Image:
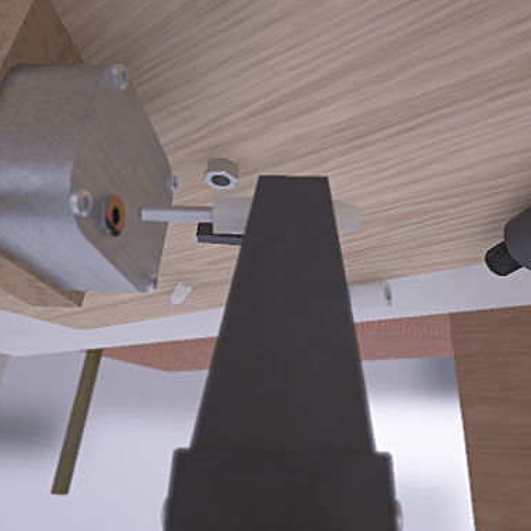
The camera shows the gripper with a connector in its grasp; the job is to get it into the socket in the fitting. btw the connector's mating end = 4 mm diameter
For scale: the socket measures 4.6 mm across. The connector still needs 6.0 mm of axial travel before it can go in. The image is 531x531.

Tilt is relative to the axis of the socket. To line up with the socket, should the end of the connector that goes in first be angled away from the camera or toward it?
away
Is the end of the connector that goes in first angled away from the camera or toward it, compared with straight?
toward
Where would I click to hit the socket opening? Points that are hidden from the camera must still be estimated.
(115, 215)
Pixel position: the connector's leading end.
(140, 212)
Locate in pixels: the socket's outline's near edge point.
(111, 215)
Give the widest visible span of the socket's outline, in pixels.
18 px
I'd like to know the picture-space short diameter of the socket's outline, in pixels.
8 px
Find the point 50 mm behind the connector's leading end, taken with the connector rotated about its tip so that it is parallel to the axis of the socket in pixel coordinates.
(342, 218)
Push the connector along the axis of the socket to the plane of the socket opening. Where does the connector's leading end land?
(116, 211)
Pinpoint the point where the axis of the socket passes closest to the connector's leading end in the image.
(139, 216)
